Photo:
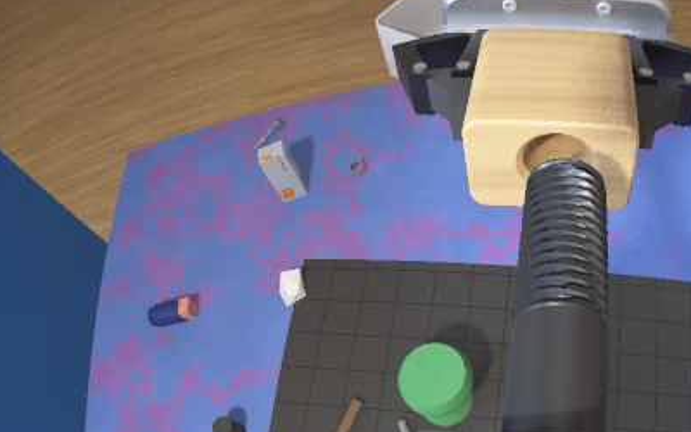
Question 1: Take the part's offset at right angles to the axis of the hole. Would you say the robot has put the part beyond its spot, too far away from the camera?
No
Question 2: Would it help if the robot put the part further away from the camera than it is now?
Yes
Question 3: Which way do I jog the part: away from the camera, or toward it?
away
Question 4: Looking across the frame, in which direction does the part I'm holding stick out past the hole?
To the right.
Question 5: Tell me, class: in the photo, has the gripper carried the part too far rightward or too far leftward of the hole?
It has carried it too far rightward.
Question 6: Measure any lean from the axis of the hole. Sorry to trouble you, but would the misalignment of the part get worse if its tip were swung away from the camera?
Yes
